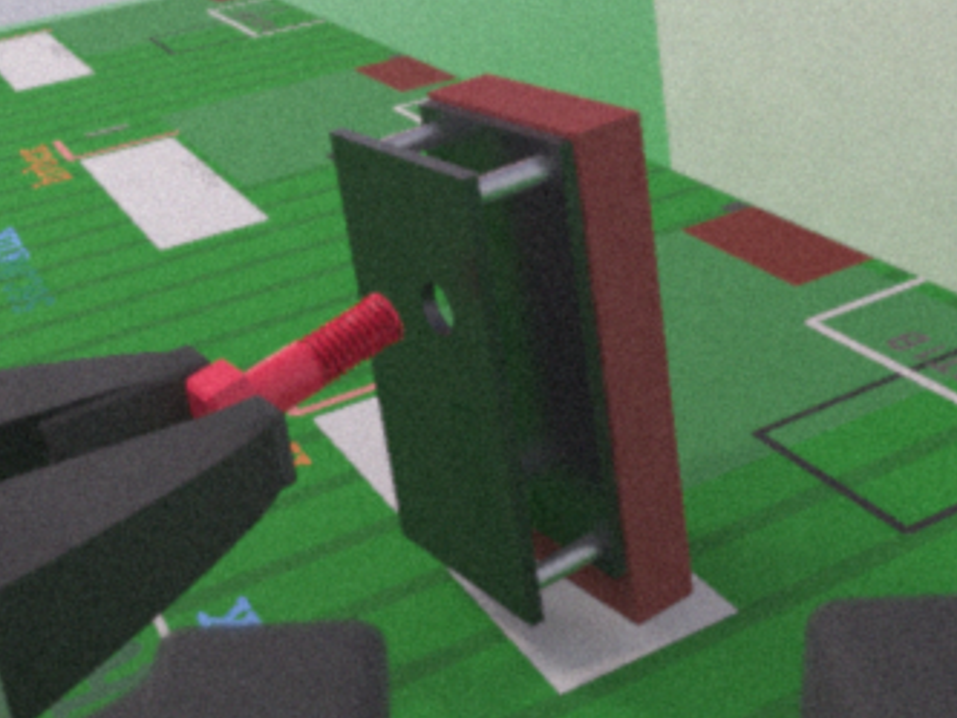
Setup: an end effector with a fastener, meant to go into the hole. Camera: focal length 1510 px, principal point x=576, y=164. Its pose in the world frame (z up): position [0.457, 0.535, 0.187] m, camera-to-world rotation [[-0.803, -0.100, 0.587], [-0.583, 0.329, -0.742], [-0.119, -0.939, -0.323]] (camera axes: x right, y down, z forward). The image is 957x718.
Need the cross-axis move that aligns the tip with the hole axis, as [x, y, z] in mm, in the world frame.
[-0.1, 0.0, -2.5]
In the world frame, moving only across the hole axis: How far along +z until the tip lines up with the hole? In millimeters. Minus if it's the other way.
-2.5
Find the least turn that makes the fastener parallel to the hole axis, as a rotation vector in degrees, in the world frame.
[10, -3, 0]
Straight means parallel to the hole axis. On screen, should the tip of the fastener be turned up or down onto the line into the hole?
down
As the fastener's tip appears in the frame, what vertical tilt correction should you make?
Tip tilted down
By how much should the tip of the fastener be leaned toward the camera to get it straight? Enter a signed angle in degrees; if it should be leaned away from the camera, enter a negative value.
-4°
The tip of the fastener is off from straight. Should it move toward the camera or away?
away
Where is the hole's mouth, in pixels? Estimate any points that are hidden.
x=436, y=309
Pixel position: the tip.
x=387, y=316
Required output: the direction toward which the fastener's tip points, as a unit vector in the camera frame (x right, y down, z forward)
[0.74, -0.46, 0.49]
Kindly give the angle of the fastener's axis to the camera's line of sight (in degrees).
70°
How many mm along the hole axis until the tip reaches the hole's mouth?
10.2 mm
